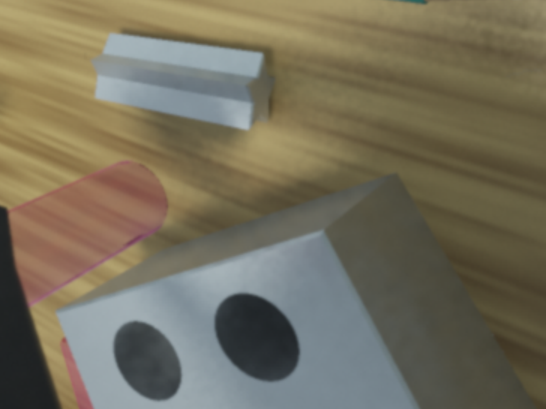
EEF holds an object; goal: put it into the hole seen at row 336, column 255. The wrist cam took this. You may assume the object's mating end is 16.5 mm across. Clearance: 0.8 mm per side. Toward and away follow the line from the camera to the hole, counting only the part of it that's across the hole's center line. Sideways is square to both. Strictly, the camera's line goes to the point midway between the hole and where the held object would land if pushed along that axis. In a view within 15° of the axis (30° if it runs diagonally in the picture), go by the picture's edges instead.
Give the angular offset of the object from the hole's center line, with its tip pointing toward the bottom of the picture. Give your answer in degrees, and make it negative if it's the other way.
-2

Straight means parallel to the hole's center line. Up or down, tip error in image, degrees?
Up 2°

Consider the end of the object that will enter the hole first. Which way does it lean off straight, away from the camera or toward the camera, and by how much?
Toward the camera, 3°

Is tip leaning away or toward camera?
toward
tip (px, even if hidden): (136, 196)
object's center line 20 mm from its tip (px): (84, 222)
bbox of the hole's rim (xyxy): [214, 293, 299, 381]
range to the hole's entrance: 18.3 cm
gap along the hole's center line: 10.5 mm
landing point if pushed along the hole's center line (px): (158, 186)
